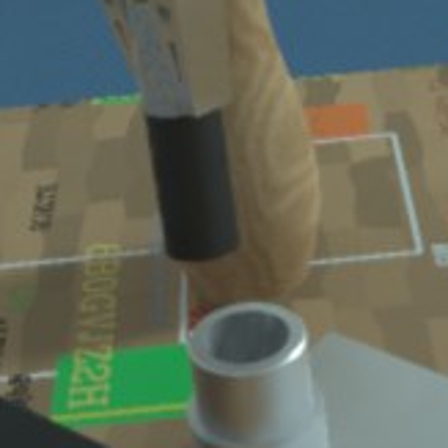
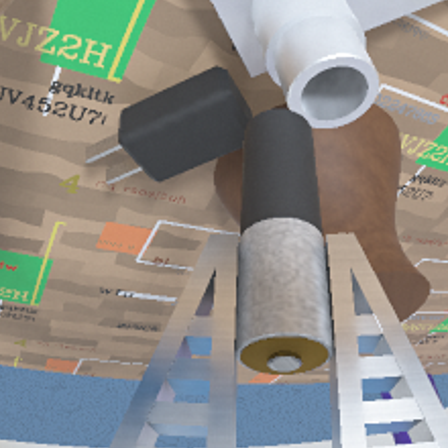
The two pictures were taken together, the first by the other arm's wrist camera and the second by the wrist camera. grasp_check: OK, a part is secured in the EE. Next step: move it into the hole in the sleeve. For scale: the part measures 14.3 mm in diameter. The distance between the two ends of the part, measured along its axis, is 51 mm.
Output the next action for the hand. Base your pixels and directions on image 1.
Tilt the part's back end 11° closer to the camera, pivoting on its leading end. Shift the part 5.8 mm right and 14.5 mm closer to the camera. Then push it straight in.
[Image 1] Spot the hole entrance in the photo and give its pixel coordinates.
[246, 336]
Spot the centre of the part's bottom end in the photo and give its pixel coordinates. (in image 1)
[203, 248]
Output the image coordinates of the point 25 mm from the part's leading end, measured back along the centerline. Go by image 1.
[184, 124]
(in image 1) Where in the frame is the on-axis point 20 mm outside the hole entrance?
[235, 247]
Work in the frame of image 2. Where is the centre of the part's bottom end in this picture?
[278, 134]
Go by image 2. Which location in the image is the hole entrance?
[334, 94]
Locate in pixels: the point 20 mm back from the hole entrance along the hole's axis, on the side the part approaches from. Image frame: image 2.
[361, 156]
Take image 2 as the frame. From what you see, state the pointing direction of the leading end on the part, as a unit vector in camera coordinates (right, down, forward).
[0.00, -0.64, 0.77]
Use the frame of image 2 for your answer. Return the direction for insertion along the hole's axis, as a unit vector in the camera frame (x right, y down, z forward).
[-0.18, -0.68, 0.71]
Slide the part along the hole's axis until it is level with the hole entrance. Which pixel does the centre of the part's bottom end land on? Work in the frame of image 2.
[268, 100]
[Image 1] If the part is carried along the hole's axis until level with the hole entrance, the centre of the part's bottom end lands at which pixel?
[209, 296]
